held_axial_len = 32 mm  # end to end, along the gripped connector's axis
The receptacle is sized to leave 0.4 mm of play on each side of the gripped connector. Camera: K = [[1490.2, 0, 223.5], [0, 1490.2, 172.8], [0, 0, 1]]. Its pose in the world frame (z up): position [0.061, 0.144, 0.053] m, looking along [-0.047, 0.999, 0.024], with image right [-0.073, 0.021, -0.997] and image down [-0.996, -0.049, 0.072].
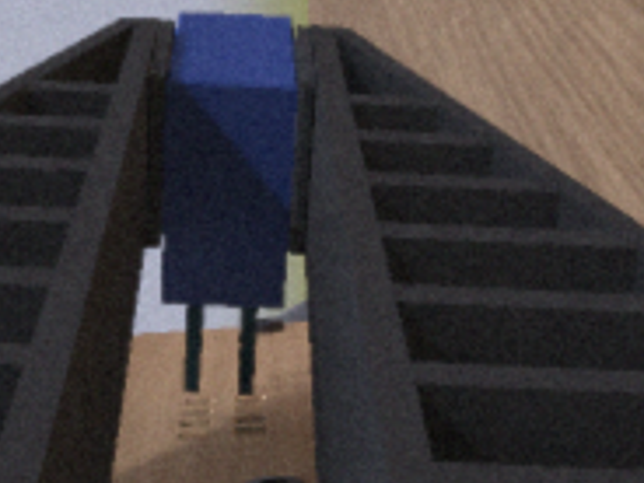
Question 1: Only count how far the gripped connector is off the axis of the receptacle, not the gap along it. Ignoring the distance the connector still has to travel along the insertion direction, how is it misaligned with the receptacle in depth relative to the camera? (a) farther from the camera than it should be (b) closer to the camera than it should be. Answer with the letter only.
a
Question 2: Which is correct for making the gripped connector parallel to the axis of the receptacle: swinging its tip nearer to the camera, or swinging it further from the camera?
nearer
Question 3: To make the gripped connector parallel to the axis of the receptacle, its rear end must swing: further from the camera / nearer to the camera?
further
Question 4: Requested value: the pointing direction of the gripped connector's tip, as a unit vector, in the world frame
[-0.94, 0.33, 0.12]
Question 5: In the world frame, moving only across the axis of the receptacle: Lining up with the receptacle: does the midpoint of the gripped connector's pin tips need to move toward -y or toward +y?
-y
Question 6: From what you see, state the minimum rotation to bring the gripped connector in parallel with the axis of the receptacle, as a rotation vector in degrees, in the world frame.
[0, -7, 19]
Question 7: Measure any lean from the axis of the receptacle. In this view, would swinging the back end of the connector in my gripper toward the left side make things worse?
No
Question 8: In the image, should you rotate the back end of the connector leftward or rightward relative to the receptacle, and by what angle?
Leftward, 6.0°
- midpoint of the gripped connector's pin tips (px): (220, 350)
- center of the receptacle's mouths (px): (223, 414)
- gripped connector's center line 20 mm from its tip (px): (228, 163)
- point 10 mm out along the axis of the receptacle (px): (215, 312)
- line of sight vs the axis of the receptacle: 78.1 deg
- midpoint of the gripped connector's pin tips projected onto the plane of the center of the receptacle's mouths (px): (224, 407)
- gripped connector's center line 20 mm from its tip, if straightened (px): (205, 149)
